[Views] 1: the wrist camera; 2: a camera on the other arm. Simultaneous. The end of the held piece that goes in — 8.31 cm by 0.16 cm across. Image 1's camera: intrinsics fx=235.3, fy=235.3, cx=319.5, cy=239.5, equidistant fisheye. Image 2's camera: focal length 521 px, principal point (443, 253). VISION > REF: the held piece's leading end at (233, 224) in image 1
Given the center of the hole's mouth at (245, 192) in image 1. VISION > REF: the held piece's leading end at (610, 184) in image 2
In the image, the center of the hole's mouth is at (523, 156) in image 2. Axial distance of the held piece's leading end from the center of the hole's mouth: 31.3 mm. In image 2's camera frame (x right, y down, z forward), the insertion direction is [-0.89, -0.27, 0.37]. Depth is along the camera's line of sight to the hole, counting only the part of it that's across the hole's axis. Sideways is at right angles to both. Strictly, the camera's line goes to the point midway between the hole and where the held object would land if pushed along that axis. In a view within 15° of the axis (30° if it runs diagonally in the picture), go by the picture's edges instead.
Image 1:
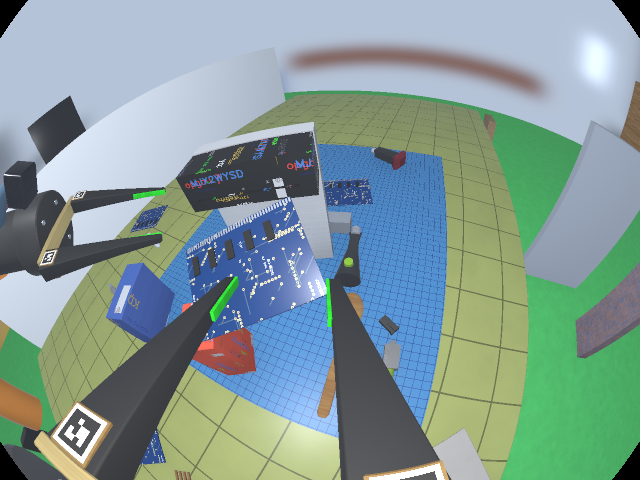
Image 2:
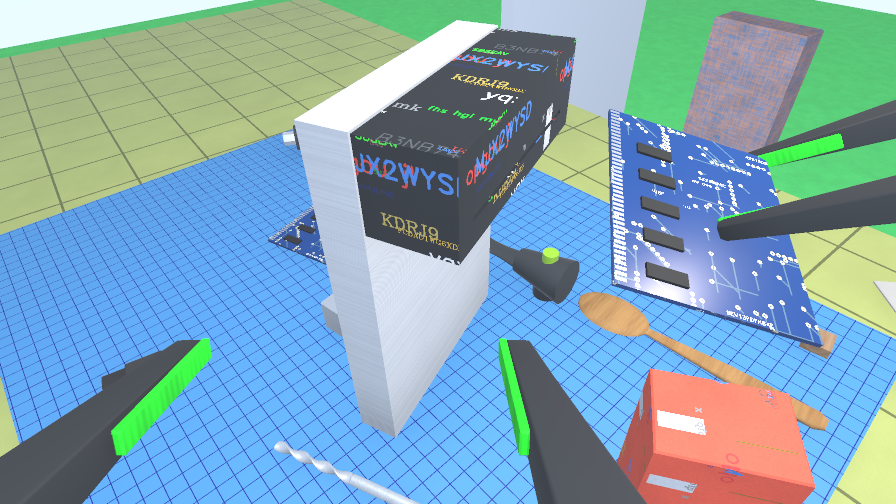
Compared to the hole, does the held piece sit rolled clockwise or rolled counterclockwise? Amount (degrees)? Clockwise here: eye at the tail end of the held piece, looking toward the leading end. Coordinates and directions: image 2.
8 degrees counterclockwise
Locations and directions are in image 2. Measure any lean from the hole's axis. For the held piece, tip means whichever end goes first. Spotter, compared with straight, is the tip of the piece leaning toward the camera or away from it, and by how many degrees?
Toward the camera, 25°
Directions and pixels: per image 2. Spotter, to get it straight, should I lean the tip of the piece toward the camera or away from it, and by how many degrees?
Away from the camera, 25°
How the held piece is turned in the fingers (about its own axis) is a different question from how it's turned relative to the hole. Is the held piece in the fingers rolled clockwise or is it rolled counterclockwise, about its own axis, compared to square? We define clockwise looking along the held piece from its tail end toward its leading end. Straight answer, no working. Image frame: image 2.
Counterclockwise
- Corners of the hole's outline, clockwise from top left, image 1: (200, 199), (297, 184), (298, 186), (201, 201)
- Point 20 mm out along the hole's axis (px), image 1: (238, 210)
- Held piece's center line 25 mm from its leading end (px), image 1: (240, 258)
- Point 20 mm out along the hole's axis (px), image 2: (578, 169)
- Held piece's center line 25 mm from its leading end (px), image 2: (680, 205)
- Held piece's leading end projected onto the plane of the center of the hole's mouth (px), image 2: (521, 164)
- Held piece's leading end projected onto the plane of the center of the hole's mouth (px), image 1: (244, 195)
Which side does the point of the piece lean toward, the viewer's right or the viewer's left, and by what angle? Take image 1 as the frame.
The viewer's left, 25°
